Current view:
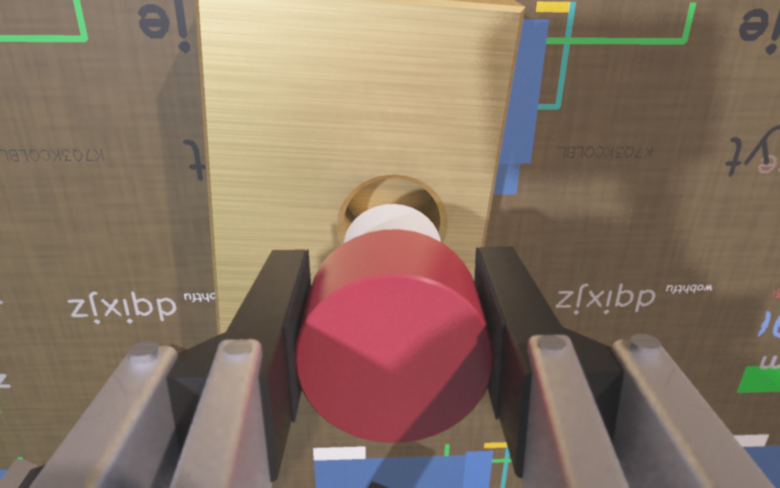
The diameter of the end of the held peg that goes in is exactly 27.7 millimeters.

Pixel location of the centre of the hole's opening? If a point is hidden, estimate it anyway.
(392, 226)
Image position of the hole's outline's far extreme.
(397, 268)
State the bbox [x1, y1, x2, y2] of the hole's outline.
[343, 181, 441, 268]
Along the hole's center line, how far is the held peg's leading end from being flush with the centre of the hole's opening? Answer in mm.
15.5 mm
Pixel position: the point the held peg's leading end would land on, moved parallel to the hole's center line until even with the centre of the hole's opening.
(389, 225)
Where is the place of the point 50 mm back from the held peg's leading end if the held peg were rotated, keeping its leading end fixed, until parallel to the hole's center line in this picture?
(404, 369)
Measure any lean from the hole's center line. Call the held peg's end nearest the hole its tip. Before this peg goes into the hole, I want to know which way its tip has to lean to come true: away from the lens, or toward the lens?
Toward the lens
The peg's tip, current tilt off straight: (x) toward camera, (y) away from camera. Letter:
y
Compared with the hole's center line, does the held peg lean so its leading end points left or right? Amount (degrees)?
Right, 2°
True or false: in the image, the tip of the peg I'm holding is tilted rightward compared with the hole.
True
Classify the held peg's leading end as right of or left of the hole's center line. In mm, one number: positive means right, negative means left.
-0.9
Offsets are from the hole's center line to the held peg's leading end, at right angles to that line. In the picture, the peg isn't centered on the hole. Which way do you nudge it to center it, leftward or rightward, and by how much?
Rightward, 0.9 mm
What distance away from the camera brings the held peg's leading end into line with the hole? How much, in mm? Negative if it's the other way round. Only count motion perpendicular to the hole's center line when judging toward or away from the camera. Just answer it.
+0.3
